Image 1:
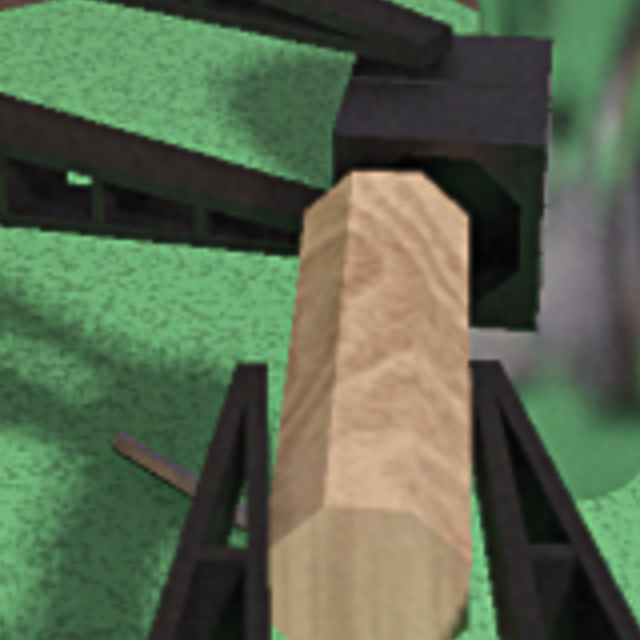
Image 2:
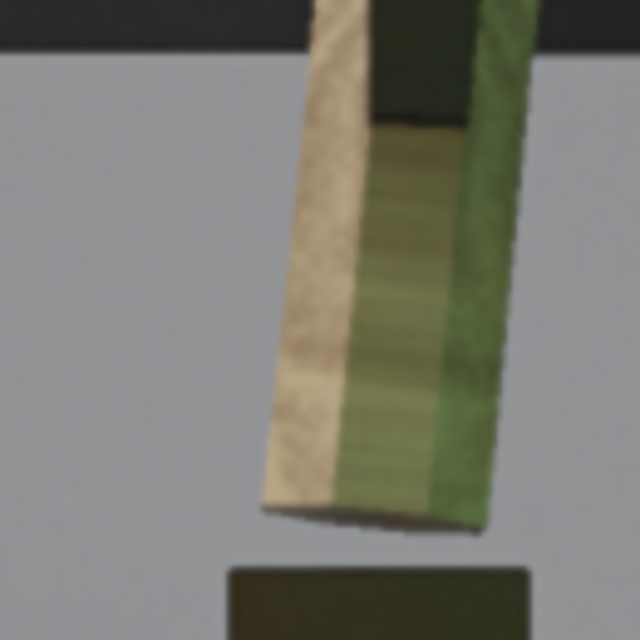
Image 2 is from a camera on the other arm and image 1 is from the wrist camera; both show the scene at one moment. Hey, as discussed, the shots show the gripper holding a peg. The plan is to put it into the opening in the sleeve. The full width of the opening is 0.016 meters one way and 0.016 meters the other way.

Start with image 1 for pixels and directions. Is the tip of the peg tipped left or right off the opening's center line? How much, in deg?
5° left
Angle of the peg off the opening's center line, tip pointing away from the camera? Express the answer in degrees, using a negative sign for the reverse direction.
-5
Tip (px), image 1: (386, 242)
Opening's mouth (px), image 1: (435, 233)
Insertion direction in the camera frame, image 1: [0.16, -0.32, 0.93]
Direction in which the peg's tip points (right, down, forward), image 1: [0.09, -0.42, 0.90]
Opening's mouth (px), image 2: (372, 565)
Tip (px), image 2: (372, 520)
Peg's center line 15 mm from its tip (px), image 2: (394, 304)
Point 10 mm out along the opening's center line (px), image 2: (371, 422)
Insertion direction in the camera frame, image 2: [0.00, 1.00, -0.06]
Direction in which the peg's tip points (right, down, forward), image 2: [-0.11, 0.99, -0.13]
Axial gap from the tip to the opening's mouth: 3.1 mm
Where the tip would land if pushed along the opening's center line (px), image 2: (372, 565)
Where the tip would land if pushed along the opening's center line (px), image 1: (389, 229)
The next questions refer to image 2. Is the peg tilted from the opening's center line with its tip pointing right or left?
Left
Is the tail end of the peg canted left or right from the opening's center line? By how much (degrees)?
6° right
